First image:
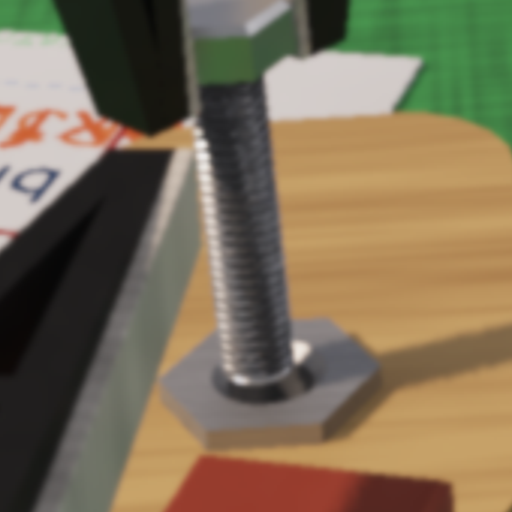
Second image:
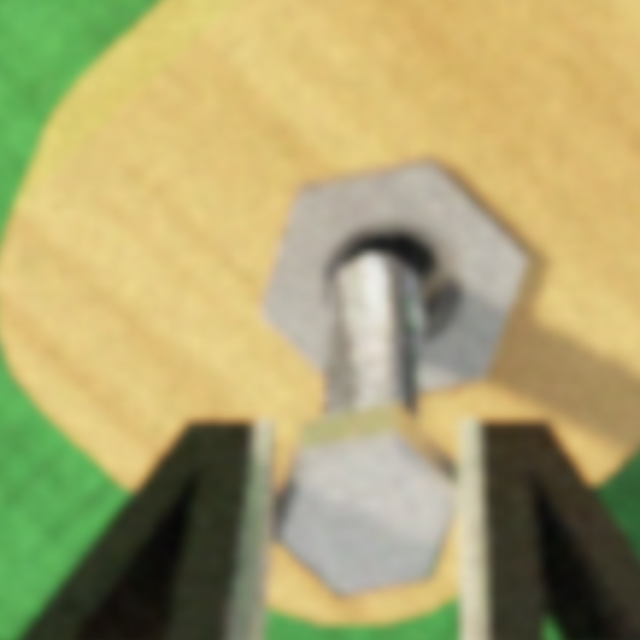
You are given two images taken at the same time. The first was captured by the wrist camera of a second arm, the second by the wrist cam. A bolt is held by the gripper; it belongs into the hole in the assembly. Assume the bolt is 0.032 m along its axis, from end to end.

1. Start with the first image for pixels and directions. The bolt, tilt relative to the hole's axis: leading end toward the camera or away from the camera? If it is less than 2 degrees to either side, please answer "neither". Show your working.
If it were straight, the bolt would be seen about 58° from end-on
It's seen about 58° from end-on
Its rear end leans 58 - 58 = 0°
Final answer: neither

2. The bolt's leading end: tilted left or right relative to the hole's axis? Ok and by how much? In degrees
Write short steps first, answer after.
Leading end at (259, 365)
30 mm back along its center line: (221, 28)
If it were straight, that would be at (221, 28)
The difference has a component of 0.0 px right
At about 13.49 px/mm, that's 0.0 / 13.49 = 0.0 mm
Its rear end leans asin(0.0 / 30) = 0° that way
Final answer: 0 degrees

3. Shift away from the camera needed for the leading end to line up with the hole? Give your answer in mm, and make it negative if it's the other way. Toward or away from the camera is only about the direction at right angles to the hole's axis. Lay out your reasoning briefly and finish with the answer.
The first image: leading end at (259, 365), hole at (269, 372)
The second image: leading end at (375, 296), hole at (392, 287)
Let g be the gap along the axis, d the offset away from the first image's camera, and s the offset to the right in the first image
s ≈ -0.7 mm
In the first image it looks 0.6 mm out along the axis: 0.84 g + 0.54 d = 0.6
In the second image it looks 0.6 mm out along the axis: 0.38 g - 0.73 d + 0.57 s = 0.6
Solving: g = 1.2 mm, d = -0.7 mm
Final answer: 0.7

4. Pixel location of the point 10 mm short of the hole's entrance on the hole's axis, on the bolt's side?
(257, 265)

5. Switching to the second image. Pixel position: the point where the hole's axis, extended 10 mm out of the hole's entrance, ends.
(391, 347)

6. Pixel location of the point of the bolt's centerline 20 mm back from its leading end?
(370, 426)

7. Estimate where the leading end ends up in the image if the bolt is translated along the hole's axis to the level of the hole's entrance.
(376, 289)

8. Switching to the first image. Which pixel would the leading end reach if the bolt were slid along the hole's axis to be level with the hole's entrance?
(260, 378)
